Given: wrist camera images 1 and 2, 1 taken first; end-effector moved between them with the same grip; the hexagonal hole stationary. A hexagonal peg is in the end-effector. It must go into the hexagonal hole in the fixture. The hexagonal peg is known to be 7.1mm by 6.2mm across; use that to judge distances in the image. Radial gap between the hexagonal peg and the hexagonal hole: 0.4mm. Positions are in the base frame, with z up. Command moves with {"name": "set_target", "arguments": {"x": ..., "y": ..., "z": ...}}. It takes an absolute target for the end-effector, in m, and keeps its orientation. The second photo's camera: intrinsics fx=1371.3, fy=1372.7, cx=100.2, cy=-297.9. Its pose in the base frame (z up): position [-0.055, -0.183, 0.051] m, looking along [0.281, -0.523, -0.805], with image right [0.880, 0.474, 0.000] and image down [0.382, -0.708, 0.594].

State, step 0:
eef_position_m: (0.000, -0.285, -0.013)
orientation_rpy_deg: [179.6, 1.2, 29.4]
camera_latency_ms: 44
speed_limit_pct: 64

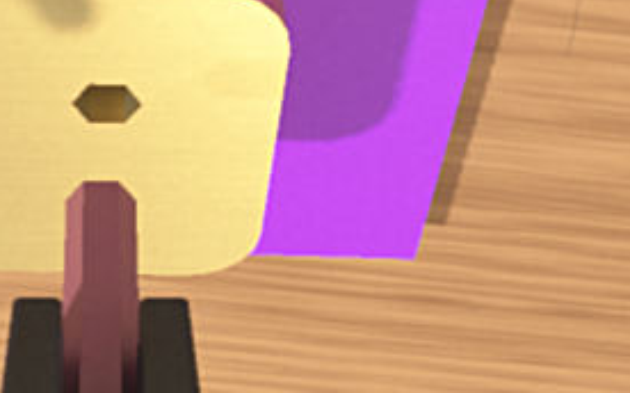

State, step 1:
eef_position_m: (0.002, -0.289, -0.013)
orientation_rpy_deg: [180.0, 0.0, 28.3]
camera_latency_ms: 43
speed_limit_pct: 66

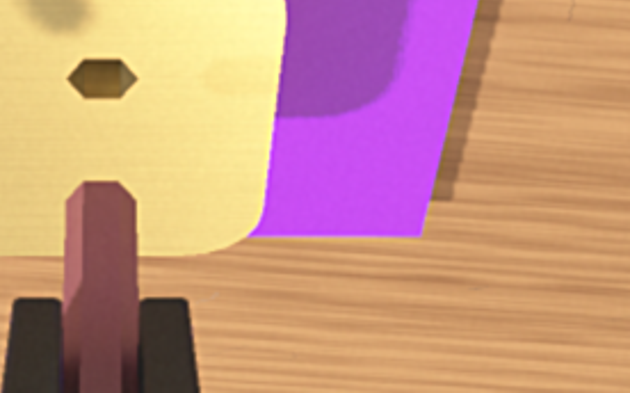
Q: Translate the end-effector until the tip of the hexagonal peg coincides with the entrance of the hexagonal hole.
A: {"name": "set_target", "arguments": {"x": 0.002, "y": -0.289, "z": -0.027}}

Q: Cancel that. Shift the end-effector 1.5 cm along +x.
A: {"name": "set_target", "arguments": {"x": 0.017, "y": -0.289, "z": -0.013}}
